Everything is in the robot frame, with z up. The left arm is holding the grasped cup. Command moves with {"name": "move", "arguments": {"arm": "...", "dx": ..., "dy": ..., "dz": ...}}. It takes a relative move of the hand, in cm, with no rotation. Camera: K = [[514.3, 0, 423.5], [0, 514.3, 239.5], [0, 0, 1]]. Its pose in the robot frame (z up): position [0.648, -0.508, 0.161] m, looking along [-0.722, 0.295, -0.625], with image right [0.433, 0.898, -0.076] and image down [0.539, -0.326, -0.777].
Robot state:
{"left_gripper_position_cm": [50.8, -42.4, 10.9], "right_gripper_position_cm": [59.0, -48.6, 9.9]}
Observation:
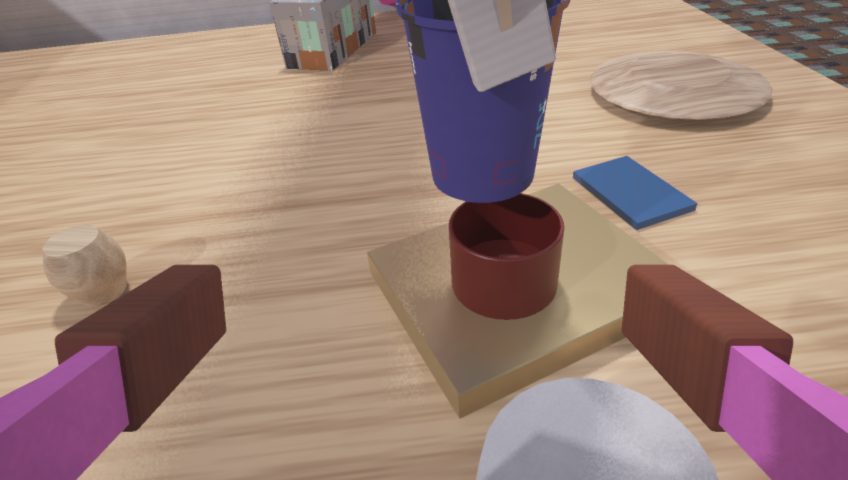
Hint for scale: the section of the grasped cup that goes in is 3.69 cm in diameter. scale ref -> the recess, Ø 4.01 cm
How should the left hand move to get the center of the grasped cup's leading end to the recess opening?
{"name": "move", "arguments": {"arm": "left", "dx": 1.1, "dy": 0.3, "dz": -1.7}}
